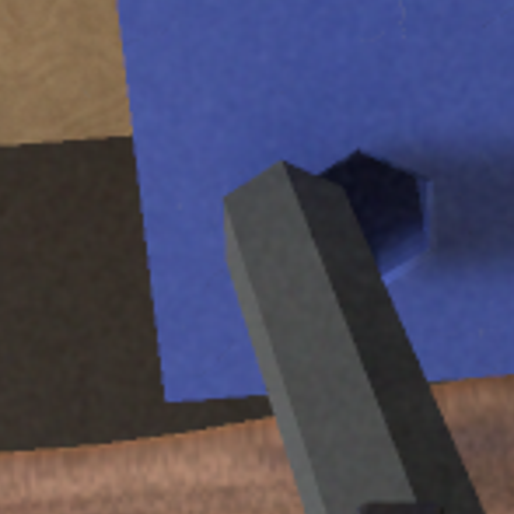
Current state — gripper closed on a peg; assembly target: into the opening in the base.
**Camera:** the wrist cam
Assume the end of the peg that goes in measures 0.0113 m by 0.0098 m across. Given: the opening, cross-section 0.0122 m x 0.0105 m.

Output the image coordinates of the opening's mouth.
(365, 223)

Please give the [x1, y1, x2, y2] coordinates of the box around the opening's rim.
[299, 158, 429, 285]

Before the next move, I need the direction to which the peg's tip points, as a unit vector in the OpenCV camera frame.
[-0.17, -0.54, 0.82]

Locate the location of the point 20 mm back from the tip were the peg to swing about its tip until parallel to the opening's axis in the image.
(291, 338)

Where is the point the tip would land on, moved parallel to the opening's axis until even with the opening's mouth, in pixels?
(281, 210)

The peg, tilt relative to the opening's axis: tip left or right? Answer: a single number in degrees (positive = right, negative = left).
-7

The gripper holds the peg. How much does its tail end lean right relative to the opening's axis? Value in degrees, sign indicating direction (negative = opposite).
7

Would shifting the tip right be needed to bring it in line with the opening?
Yes

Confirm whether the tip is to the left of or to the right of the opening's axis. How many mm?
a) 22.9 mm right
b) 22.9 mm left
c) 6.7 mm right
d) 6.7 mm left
d

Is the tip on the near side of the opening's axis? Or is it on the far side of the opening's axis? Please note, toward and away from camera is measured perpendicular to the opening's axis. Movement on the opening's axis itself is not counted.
Near side

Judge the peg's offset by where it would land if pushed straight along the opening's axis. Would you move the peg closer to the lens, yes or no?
No

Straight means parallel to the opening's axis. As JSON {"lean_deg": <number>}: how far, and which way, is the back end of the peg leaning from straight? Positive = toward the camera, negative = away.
{"lean_deg": 2}

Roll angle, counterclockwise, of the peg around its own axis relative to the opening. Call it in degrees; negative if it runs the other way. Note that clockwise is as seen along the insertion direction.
-3

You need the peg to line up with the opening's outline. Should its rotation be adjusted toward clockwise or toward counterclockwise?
It should be adjusted toward counterclockwise.
